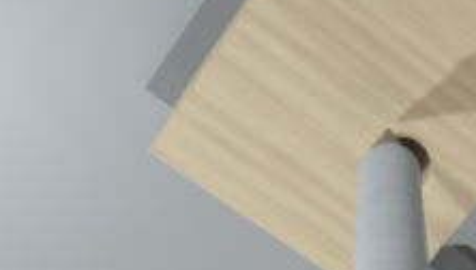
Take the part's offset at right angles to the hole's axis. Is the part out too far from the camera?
No
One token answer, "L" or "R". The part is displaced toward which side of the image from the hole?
L
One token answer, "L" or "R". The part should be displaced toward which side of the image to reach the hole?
R
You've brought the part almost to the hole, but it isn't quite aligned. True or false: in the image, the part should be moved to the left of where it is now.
False
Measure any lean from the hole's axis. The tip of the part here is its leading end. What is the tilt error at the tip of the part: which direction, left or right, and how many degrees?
Left, 2.4°
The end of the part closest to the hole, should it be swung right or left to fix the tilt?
It should be swung right.
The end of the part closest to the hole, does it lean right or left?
It leans left.
